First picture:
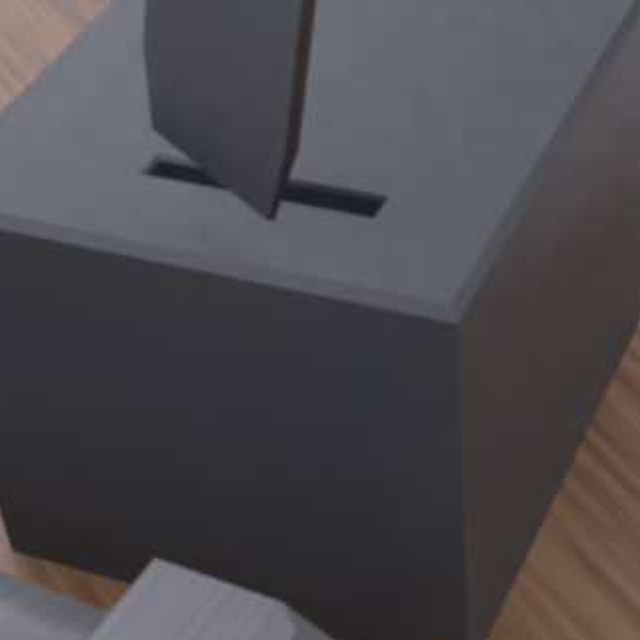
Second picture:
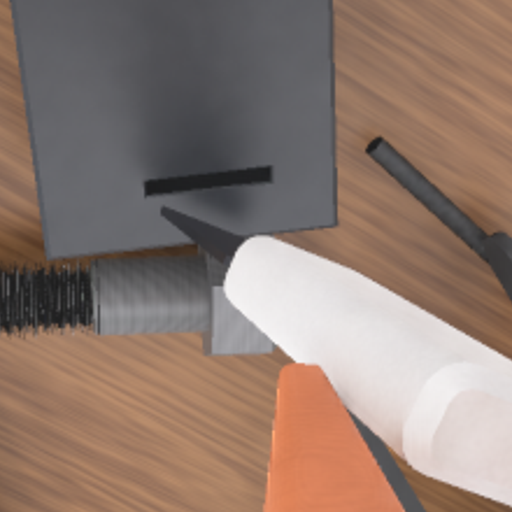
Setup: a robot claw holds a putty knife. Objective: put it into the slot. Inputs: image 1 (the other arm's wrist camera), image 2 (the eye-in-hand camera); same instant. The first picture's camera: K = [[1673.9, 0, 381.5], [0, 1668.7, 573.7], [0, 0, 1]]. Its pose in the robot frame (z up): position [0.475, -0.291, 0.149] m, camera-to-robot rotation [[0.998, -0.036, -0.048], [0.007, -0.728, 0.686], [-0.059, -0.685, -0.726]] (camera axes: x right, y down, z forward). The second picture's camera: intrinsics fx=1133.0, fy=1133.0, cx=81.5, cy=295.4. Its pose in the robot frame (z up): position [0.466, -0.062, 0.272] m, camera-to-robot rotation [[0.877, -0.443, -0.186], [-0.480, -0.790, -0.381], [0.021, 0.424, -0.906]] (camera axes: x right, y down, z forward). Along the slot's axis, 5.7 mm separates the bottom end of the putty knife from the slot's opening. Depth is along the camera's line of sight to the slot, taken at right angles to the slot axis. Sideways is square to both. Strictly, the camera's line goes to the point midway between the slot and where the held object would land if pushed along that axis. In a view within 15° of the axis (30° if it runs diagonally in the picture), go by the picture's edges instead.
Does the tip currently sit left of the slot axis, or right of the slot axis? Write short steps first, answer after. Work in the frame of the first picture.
Tip at x=211, y=172, slot at x=262, y=185
Gap along the axis ≈ 5.7 mm
Pushed straight in, it lands at x=219, y=221
Its miss has a component of 48.1 px left
Scale that way ≈ 9.87 px/mm
Offset = 48.1 / 9.87 = 4.9 mm
Final answer: Left
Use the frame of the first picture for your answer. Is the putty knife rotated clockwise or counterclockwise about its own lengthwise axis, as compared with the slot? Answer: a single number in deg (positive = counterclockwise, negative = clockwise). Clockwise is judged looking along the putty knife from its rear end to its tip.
-30
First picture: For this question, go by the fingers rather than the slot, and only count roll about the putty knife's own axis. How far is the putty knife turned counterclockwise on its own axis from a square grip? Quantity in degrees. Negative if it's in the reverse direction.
-21
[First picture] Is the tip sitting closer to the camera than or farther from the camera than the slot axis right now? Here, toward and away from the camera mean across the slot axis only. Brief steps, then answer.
The first picture: tip at x=211, y=172, slot at x=262, y=185
The second picture: tip at x=207, y=225, slot at x=208, y=181
Let g be the gap along the axis, d the offset away from the first picture's camera, and s the offset to the right in the first picture
s ≈ -4.9 mm
In the first picture it looks 1.7 mm out along the axis: 0.84 g + 0.55 d + 0.01 s = 1.7
In the second picture it looks 8.1 mm out along the axis: 0.35 g - 0.9 d - 0.25 s = 8.1
Solving: g = 5.6 mm, d = -5.4 mm
Final answer: Closer
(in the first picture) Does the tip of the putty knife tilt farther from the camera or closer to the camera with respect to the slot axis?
Closer
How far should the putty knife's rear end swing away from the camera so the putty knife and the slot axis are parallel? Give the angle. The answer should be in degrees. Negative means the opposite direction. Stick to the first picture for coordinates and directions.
-5
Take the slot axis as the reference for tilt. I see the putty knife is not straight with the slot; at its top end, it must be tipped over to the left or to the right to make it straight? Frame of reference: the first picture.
It must be tipped to the left.
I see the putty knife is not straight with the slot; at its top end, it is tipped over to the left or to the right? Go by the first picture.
It is tipped to the right.
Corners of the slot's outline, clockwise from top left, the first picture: x=158, y=156, x=384, y=198, x=372, y=215, x=144, y=172
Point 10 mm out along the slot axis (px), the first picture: x=251, y=98
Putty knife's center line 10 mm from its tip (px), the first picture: x=219, y=76
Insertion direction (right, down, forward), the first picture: [0.06, 0.69, 0.73]
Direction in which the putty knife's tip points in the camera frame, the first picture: [-0.14, 0.76, 0.64]
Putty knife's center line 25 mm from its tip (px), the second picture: x=240, y=249
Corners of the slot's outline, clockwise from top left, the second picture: x=145, y=182, x=271, y=167, x=271, y=181, x=146, y=196
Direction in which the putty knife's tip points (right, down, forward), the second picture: [-0.14, -0.23, 0.96]
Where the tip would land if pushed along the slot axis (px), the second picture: x=204, y=215
